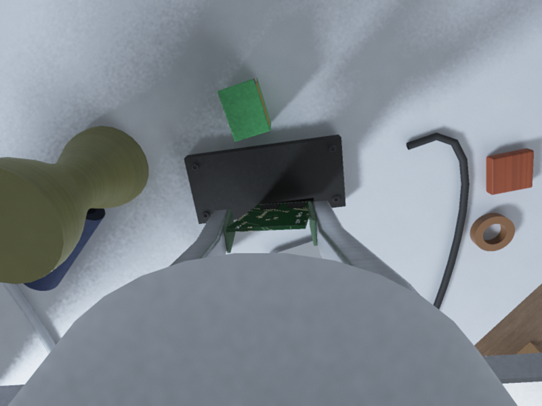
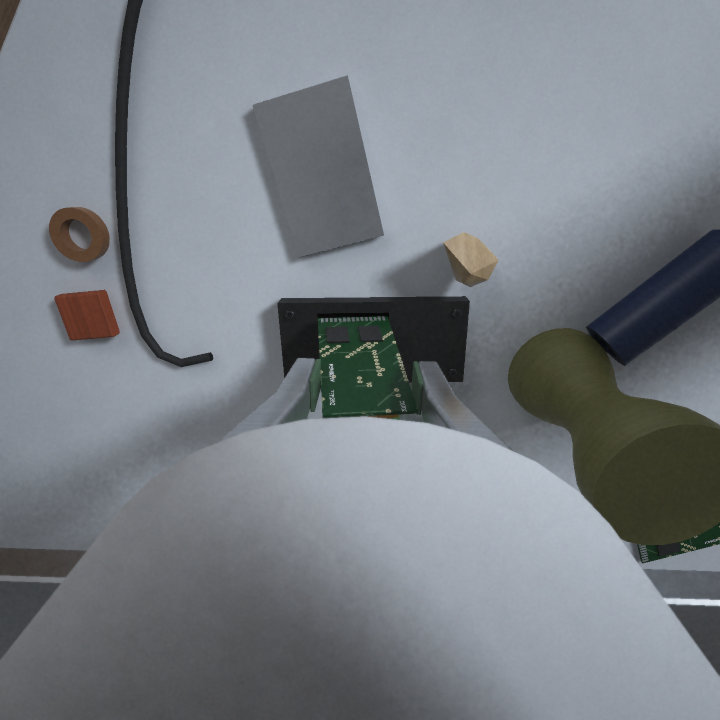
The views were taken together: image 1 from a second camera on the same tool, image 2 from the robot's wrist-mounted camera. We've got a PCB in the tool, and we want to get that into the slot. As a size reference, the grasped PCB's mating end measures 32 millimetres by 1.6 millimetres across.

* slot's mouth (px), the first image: (285, 203)
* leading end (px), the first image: (285, 203)
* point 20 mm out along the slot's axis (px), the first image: (286, 216)
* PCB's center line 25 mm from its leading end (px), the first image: (279, 211)
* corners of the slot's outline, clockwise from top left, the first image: (256, 204), (313, 197), (314, 202), (257, 209)
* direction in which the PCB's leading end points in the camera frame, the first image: [0.18, -0.16, 0.97]
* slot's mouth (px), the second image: (352, 316)
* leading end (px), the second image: (352, 318)
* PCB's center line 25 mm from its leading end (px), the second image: (358, 348)
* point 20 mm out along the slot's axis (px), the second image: (351, 329)
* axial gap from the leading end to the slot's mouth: 2.4 mm
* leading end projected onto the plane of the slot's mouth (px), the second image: (353, 317)
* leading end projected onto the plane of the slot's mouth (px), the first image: (285, 202)
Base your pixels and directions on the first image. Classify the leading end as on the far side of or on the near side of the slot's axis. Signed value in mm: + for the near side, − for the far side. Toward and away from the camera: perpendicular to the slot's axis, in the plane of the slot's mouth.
0.5
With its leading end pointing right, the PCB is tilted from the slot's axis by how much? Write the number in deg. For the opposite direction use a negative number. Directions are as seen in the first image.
8
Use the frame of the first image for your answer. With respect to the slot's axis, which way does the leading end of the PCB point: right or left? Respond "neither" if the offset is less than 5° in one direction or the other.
right
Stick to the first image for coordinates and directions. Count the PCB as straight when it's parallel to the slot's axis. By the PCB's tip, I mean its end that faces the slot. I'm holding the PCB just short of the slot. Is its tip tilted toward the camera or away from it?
Away from the camera.
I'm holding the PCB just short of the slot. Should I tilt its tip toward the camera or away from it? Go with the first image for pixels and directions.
Toward the camera.
